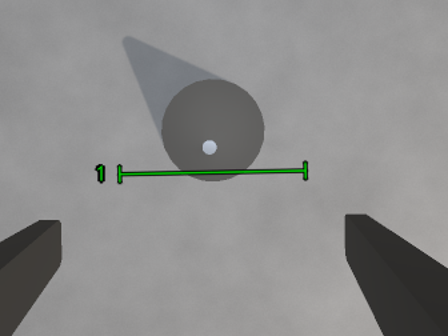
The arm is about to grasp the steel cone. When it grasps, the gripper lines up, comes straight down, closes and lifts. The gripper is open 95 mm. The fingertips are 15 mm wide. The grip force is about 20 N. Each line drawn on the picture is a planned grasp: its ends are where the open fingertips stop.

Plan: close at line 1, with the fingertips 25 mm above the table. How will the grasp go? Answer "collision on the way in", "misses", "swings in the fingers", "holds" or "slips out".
slips out
